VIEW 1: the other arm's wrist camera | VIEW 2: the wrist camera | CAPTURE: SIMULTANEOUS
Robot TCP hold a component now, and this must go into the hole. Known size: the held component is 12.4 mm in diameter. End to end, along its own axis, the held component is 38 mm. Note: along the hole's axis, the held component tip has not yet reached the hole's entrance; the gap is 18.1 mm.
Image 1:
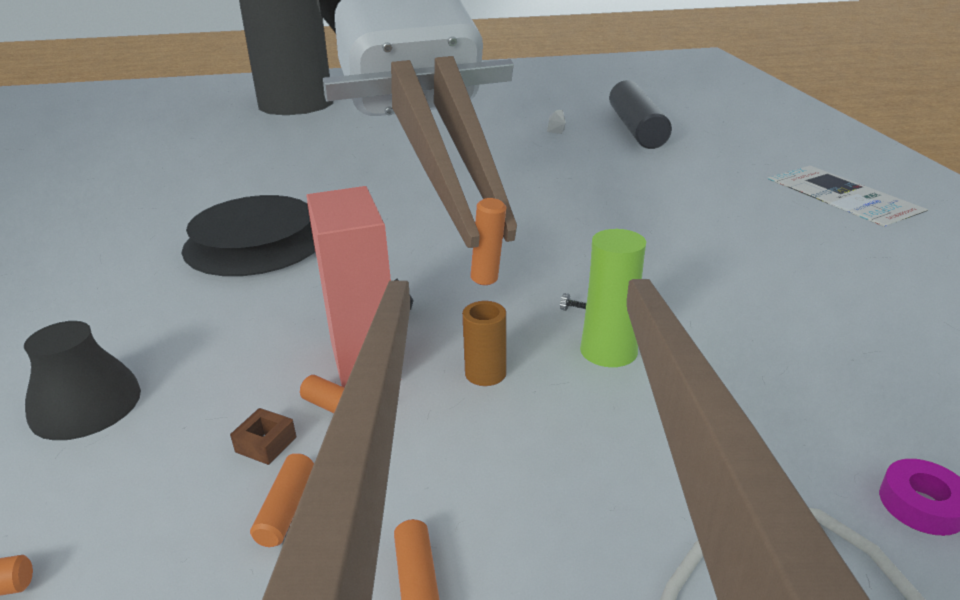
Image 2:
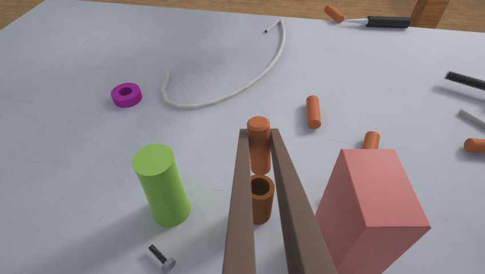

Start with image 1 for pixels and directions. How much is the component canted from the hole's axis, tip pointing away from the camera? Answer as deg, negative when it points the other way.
3.9

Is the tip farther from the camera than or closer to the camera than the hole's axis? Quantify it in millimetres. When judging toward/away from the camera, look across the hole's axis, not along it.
closer, 1.1 mm

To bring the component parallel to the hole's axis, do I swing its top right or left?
left

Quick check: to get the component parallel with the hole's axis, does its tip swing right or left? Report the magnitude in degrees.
right, 6.0°

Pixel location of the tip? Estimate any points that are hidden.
[484, 279]

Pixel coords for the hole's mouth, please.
[484, 311]

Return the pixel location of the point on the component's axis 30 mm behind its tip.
[490, 220]

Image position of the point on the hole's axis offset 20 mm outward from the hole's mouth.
[483, 274]

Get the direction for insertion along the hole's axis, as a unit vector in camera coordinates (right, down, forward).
[0.02, 0.85, 0.53]

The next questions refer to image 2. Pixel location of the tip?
[260, 168]

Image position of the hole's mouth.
[259, 186]

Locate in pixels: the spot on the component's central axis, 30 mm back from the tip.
[258, 132]

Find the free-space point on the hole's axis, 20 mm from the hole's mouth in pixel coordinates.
[260, 168]

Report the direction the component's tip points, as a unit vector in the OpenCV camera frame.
[0.08, 0.74, 0.67]

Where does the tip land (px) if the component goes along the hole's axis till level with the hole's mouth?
[259, 185]

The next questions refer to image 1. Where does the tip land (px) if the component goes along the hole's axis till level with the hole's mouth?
[484, 313]

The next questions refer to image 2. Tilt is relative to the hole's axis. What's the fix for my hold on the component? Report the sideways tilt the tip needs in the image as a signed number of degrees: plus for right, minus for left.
-5.1°

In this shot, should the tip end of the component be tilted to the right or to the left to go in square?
It should be tilted to the left.
